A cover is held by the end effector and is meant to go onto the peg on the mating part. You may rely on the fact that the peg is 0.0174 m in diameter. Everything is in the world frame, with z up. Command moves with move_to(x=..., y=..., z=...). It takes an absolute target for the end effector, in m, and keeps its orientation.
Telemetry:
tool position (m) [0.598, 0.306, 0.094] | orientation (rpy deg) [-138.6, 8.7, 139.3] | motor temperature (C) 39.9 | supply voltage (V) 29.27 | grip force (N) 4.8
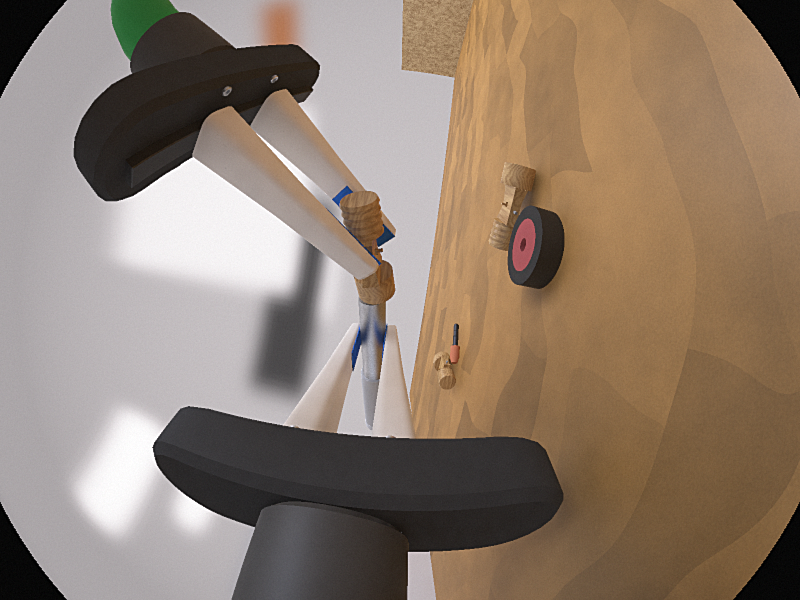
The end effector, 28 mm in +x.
move_to(x=0.626, y=0.306, z=0.094)
